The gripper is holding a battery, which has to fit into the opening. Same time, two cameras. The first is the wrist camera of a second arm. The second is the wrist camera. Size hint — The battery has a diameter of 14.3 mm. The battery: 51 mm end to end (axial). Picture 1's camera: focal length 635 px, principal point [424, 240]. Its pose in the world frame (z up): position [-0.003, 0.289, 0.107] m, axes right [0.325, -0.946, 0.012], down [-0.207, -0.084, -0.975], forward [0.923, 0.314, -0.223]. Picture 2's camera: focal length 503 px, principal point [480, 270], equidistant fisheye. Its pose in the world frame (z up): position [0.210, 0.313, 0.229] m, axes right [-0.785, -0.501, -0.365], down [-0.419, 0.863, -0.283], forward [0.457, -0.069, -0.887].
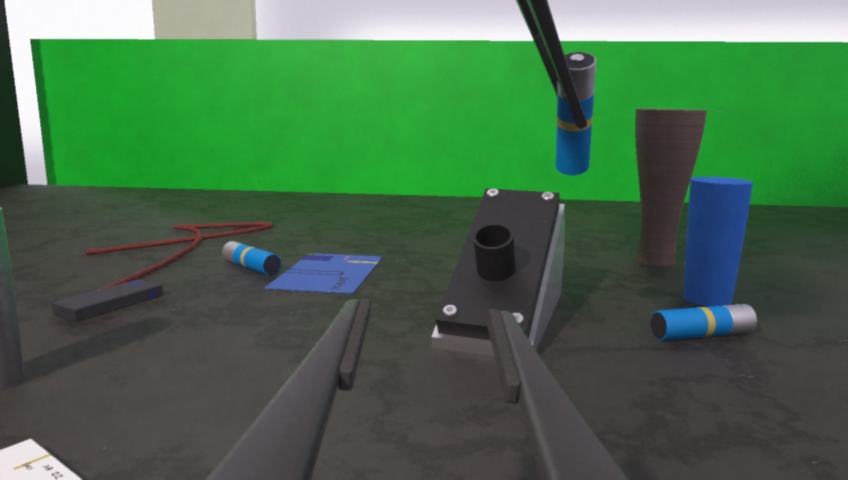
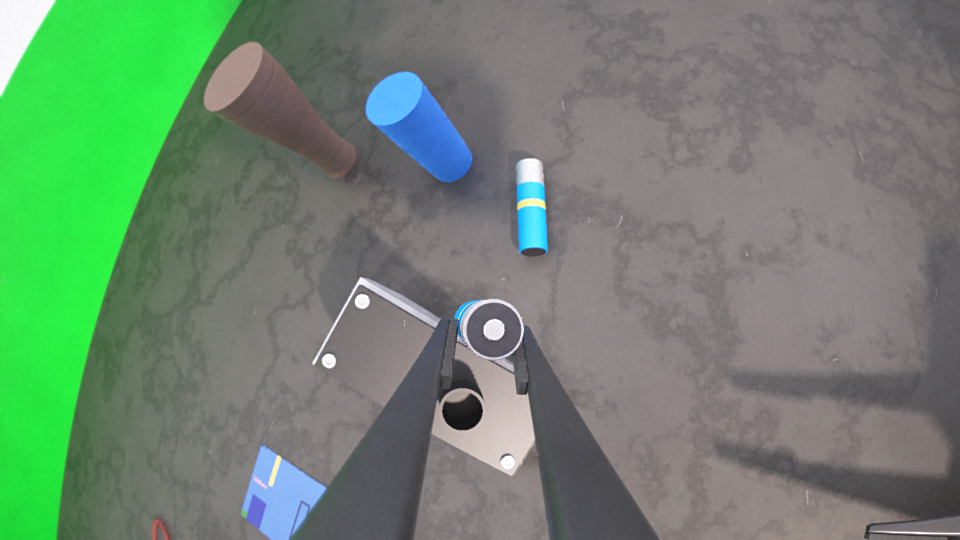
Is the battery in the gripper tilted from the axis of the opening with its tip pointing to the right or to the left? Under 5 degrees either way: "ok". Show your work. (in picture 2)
Tip at [475, 322]
50 mm back along its center line: [494, 330]
If it were straight, that would be at [484, 333]
The difference has a component of 9.9 px to the right
At about 4.31 px/mm, that's 9.9 / 4.31 = 2.3 mm
Its tail end leans asin(2.3 / 50) = 3° that way, so its tip points to the left
Final answer: ok
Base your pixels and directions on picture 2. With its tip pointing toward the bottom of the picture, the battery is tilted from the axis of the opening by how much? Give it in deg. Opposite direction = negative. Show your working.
Tip at [475, 322]
50 mm back along its center line: [494, 330]
If it were straight, that would be at [484, 333]
The difference has a component of 3.0 px toward the top of the picture
At about 4.29 px/mm, that's 3.0 / 4.29 = 0.7 mm
Its tail end leans asin(0.7 / 50) = 1° that way, so its tip points toward the bottom of the picture
Final answer: 1
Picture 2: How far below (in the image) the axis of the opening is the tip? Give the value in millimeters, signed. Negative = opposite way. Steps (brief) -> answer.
Tip at [475, 322], opening at [462, 411]
Gap along the axis ≈ 30.5 mm
Pushed straight in, it lands at [472, 318]
Its miss has a component of 93.3 px toward the top of the picture
Scale that way ≈ 2.51 px/mm
Offset = 93.3 / 2.51 = 37.2 mm
Final answer: -37.2
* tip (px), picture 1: [572, 166]
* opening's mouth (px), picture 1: [493, 235]
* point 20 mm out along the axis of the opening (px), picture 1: [489, 201]
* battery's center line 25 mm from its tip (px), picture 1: [574, 116]
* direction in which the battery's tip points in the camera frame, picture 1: [0.12, 0.74, 0.67]
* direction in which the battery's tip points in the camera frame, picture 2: [-0.10, 0.07, 0.99]
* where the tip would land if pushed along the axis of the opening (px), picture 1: [572, 220]
